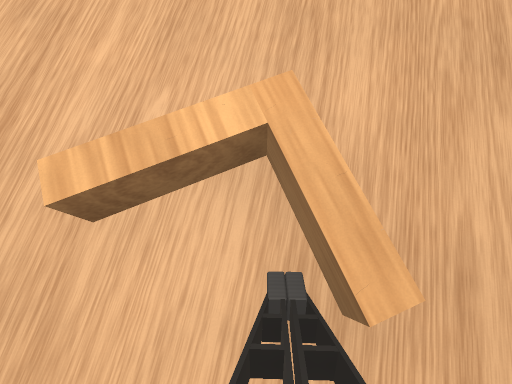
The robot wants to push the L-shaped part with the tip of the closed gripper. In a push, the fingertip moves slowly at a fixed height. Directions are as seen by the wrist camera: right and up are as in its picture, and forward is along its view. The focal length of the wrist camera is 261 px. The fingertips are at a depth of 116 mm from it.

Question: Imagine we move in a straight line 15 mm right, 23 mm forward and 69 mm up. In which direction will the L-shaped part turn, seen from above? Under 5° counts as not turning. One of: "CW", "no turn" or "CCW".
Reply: CCW

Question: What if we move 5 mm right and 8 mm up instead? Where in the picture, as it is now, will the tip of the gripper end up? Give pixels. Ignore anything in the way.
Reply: (295, 263)
